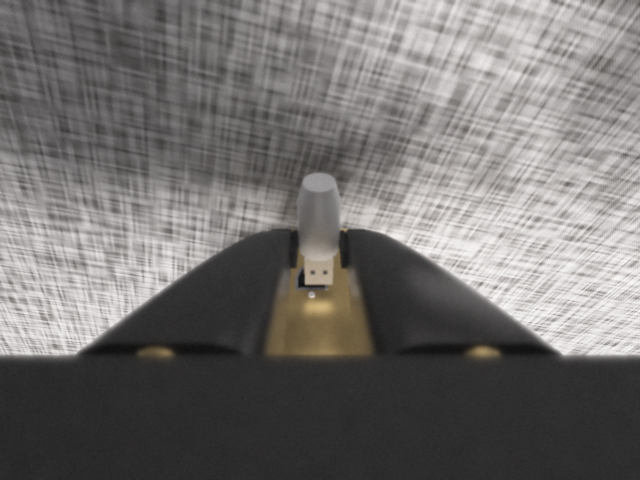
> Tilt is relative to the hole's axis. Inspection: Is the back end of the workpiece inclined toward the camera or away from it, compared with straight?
The back end is inclined 3° toward the camera.

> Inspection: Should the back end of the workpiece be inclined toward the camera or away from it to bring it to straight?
The back end should be inclined 3° away from the camera.

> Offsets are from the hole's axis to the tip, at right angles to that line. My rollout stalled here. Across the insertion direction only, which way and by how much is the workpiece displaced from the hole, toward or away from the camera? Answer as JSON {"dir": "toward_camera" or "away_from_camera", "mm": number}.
{"dir": "toward_camera", "mm": 2.6}

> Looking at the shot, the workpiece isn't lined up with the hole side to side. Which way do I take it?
Left

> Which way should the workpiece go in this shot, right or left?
It should go left.

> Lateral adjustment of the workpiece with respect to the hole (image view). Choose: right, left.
Left
